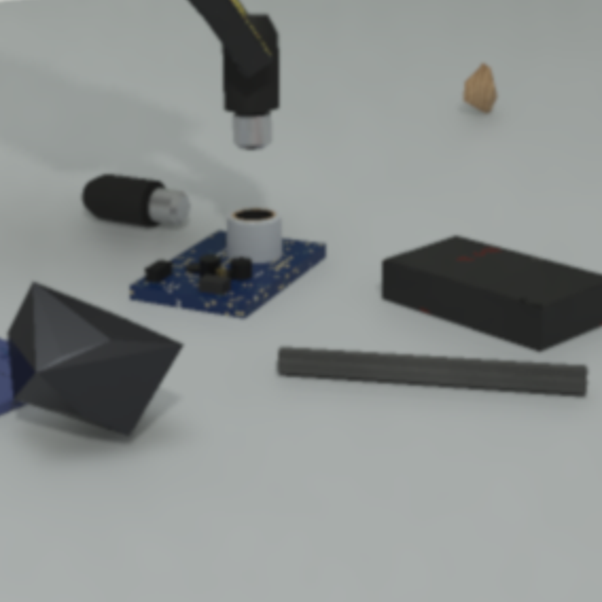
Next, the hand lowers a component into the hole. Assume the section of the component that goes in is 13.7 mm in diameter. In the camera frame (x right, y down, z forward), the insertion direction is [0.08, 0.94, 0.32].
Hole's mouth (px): (253, 214)
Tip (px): (252, 147)
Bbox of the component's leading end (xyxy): [239, 144, 266, 150]
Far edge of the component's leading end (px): (252, 144)
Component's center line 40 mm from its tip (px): (250, 33)
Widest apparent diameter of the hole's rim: 40 px
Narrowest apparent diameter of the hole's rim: 12 px
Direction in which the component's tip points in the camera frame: [0.07, 0.96, 0.28]
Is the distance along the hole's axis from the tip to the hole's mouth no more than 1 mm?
No
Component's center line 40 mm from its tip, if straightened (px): (250, 34)
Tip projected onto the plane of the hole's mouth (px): (253, 214)
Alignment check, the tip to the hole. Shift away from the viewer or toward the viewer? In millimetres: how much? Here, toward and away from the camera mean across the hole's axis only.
Unclear from this view: somewhere between 11.0 mm toward and 1.0 mm away. A closer look or another angle would help.
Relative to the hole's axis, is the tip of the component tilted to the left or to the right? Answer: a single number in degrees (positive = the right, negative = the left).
0
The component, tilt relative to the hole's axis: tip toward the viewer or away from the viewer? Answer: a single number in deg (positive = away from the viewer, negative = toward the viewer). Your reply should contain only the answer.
-3
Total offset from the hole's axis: 1.0 mm
